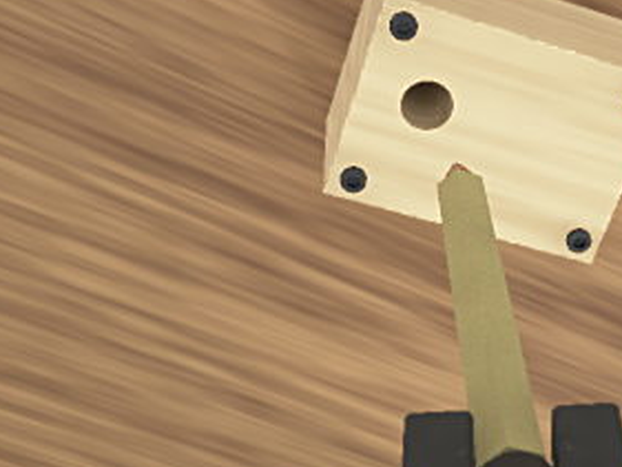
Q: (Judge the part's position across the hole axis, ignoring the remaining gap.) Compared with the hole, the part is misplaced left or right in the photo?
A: Right
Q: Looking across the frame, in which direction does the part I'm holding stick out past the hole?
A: To the right.
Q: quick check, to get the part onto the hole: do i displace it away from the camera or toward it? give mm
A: away from the camera, 2.1 mm
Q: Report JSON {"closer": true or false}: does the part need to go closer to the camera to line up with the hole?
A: {"closer": false}
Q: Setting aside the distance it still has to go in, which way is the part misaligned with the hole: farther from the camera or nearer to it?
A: Nearer
